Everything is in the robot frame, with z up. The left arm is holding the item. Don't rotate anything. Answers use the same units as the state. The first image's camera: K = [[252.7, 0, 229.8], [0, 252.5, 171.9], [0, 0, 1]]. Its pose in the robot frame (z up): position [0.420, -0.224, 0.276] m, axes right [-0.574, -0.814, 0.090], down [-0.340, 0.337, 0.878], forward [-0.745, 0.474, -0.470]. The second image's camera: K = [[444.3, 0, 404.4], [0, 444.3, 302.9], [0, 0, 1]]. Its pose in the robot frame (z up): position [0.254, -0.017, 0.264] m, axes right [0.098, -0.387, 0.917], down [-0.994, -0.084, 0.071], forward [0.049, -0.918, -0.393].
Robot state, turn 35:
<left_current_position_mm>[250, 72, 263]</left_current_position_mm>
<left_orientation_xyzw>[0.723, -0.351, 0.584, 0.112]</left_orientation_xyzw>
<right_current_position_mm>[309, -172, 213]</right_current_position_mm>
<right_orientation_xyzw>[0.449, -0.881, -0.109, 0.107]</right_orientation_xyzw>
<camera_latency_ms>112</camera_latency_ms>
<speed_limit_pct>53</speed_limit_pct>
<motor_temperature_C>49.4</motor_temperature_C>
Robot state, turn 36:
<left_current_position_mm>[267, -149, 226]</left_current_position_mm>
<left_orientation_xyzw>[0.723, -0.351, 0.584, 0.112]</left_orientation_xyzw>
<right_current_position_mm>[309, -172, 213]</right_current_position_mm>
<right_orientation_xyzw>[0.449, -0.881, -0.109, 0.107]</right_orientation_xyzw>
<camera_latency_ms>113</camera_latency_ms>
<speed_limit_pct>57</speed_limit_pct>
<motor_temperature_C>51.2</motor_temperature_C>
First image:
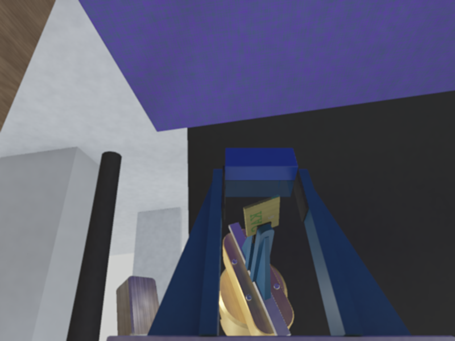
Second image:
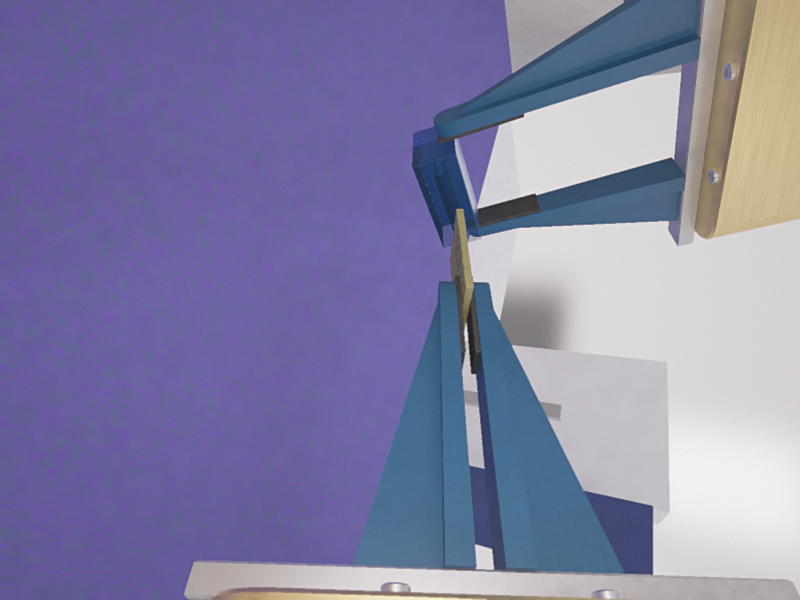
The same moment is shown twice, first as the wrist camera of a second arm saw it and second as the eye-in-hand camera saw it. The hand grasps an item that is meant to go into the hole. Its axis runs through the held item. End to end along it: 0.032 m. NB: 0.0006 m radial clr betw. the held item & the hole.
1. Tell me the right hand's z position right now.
213 mm
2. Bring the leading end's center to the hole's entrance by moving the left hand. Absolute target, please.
[279, -153, 221]
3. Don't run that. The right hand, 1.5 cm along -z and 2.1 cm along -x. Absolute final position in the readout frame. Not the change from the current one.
[288, -172, 198]
